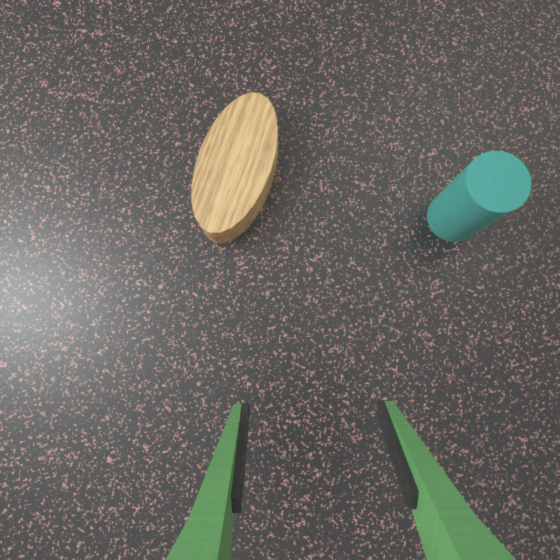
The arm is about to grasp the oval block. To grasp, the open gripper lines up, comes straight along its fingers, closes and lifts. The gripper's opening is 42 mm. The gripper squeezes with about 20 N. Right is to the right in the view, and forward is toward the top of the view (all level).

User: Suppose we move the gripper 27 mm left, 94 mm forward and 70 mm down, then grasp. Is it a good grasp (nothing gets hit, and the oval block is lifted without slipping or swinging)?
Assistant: No.
